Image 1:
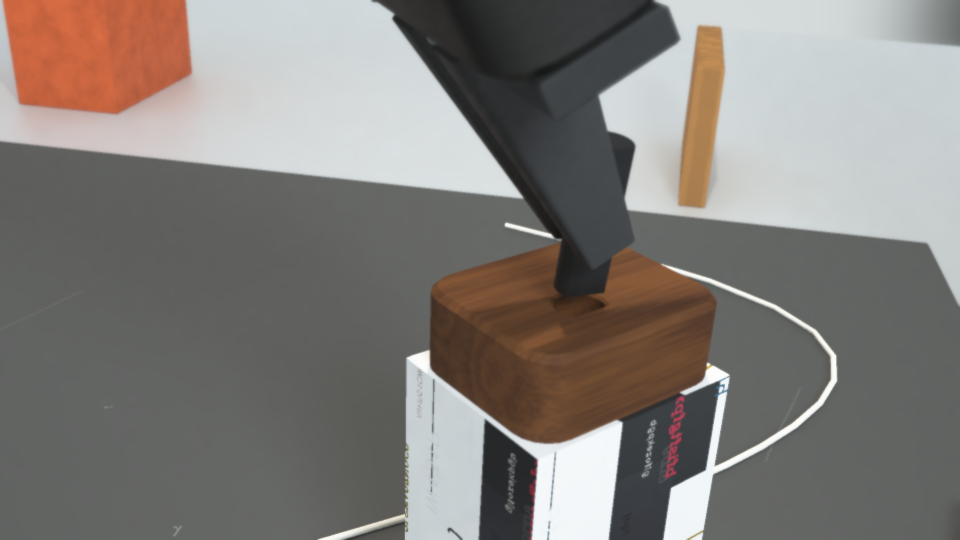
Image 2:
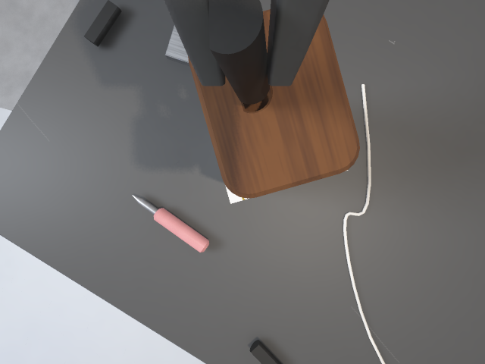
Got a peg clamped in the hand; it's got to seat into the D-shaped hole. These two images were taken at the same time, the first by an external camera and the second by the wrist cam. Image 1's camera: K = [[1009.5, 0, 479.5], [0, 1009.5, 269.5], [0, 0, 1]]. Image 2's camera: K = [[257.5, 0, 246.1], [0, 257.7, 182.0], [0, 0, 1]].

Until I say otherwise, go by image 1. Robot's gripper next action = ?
Tilt the peg's rear end 5.1° to the left and 5.2° further from the camera, pivoting on its tip. Turn it 15.9° anticlockwise, as seen from its rear end. Shift the peg 0.6 mm further from the camera. Then slide it straight in.
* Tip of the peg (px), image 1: (578, 287)
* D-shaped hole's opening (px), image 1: (579, 303)
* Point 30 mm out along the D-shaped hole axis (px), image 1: (591, 170)
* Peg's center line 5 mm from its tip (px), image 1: (583, 267)
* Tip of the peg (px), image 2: (250, 85)
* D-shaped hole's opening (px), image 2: (251, 92)
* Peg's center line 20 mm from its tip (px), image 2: (240, 55)
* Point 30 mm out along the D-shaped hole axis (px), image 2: (255, 40)
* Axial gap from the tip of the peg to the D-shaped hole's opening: 4.2 mm
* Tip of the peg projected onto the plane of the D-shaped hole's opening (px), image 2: (250, 90)
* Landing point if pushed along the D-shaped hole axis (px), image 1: (577, 305)

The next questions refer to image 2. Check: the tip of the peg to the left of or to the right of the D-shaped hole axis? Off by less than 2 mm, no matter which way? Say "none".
none
